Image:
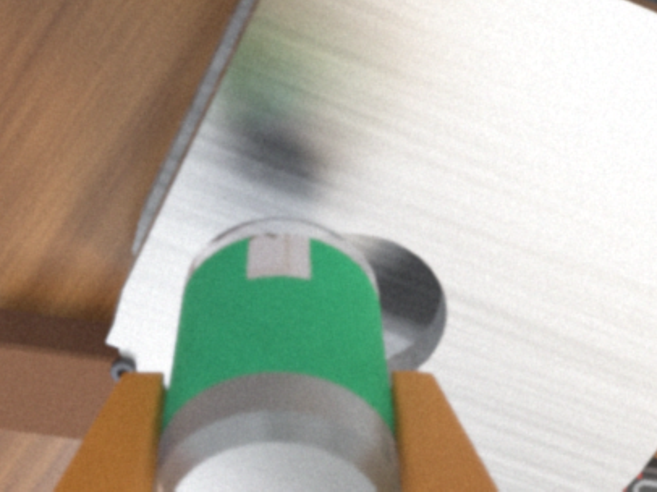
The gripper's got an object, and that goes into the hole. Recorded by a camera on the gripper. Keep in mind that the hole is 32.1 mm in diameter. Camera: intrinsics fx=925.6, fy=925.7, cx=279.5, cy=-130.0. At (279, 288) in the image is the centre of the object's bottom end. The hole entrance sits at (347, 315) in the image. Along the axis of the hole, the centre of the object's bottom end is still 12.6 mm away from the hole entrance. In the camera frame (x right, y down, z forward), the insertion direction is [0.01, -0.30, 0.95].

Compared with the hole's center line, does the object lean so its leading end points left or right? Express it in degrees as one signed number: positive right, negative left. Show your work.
Leading end at (279, 288)
30 mm back along its center line: (277, 486)
If it were straight, that would be at (277, 486)
The difference has a component of 0.0 px left
At about 8.96 px/mm, that's 0.0 / 8.96 = 0.0 mm
Its tail end leans asin(0.0 / 30) = 0° that way
Answer: 0
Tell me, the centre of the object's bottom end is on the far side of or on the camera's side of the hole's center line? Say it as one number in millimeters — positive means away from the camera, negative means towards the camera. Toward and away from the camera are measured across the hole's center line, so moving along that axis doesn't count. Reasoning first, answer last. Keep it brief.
Leading end at (279, 288), hole at (347, 315)
Gap along the axis ≈ 12.6 mm
Pushed straight in, it lands at (280, 229)
Its miss has a component of 88.2 px towards the camera
Scale that way ≈ 5.19 px/mm
Offset = 88.2 / 5.19 = 17.0 mm
Answer: -17.0
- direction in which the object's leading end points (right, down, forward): [0.01, -0.30, 0.95]
